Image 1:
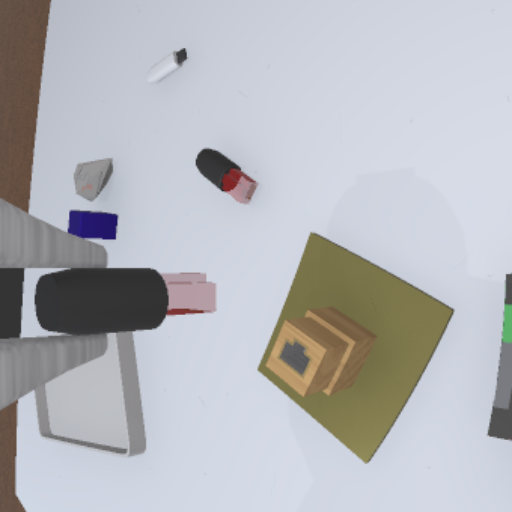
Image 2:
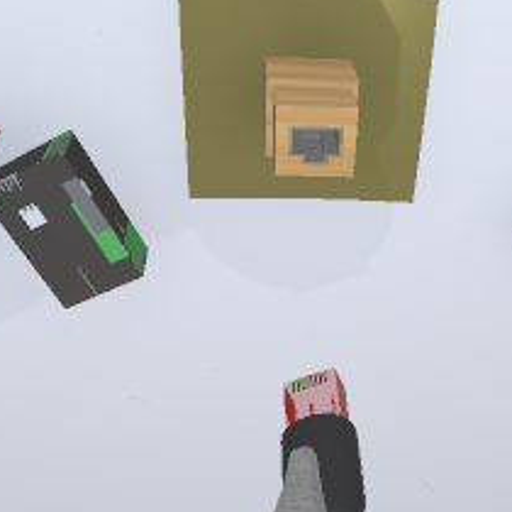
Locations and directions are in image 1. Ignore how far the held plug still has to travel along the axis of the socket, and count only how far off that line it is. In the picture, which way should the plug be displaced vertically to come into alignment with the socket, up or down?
Down
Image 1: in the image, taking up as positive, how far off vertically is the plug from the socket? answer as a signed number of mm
+21 mm
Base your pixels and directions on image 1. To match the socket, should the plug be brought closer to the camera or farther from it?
Farther
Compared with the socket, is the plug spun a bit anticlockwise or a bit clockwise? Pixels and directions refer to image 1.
anticlockwise
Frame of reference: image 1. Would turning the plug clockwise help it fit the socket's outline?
Yes.
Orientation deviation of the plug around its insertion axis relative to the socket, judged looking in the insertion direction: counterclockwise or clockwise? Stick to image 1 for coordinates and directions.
counterclockwise
